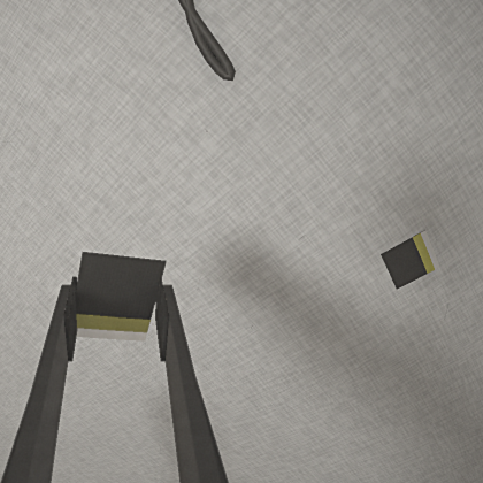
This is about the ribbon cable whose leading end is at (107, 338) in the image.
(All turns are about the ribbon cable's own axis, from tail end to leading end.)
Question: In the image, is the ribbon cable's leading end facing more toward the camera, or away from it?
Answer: away

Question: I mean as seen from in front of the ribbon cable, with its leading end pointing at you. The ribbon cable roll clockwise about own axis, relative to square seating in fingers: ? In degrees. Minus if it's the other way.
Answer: 9.0

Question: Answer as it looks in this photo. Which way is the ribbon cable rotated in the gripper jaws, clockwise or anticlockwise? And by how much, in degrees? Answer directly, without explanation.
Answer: anticlockwise, 9.0 deg
